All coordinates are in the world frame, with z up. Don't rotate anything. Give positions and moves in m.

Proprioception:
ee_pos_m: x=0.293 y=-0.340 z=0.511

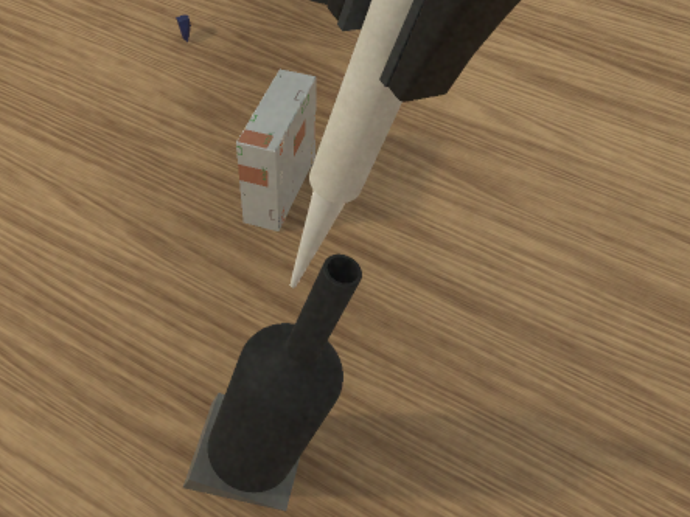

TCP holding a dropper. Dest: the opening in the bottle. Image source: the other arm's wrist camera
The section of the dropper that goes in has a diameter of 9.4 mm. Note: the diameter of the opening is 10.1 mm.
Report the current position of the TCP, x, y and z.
x=0.293 y=-0.340 z=0.511

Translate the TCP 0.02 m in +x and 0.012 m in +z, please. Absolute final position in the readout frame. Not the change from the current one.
x=0.313 y=-0.340 z=0.523
